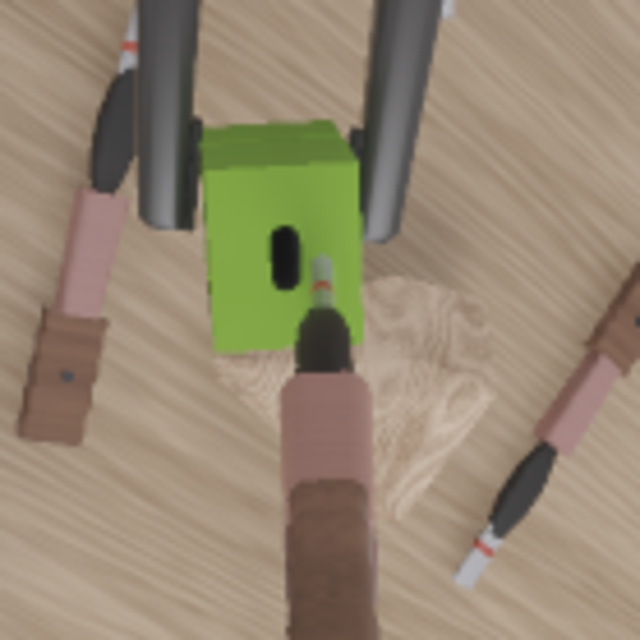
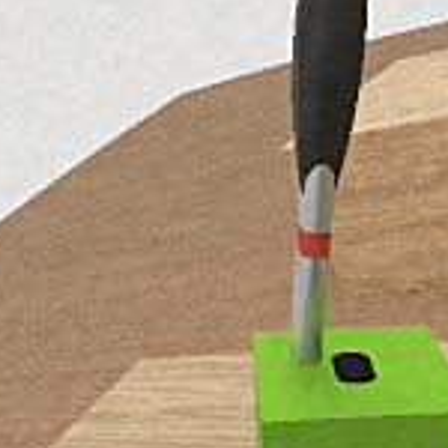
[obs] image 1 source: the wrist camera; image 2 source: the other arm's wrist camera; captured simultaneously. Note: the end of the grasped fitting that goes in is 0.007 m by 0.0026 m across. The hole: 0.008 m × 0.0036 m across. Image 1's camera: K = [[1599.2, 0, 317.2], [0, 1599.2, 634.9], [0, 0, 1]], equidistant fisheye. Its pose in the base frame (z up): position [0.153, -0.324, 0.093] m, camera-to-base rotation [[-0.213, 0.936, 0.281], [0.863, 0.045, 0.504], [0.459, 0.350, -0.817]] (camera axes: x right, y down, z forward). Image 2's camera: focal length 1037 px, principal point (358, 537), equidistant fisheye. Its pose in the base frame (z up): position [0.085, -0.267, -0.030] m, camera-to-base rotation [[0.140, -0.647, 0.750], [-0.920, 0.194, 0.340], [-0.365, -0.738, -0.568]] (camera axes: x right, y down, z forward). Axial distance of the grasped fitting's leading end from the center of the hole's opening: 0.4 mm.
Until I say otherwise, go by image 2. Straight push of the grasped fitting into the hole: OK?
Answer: Not yet. Swing the grasped fitting's rear end 5° to the left and 3° nearer to the camera, pivoting on its tip. Move the grasped fitting 4.4 mm to the right and 2.7 mm nearer to the camera. Then slide it straight in.
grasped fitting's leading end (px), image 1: (322, 283)
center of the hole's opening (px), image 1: (285, 258)
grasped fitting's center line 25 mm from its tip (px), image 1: (324, 359)
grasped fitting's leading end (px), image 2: (305, 353)
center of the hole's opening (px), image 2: (353, 367)
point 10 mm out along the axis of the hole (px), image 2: (353, 260)
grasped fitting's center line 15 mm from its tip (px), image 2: (316, 193)
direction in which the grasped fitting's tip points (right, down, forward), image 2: [-0.08, 0.88, 0.46]
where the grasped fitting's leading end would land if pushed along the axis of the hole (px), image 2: (305, 357)
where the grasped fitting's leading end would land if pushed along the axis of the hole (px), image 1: (321, 282)
